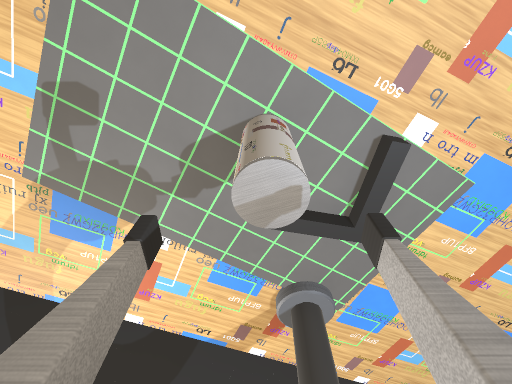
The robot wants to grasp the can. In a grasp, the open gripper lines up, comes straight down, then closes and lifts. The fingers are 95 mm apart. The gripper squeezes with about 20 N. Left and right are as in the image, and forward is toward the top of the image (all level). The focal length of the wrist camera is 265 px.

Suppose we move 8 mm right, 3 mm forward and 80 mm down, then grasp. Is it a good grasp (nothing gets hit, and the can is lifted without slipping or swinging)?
Yes
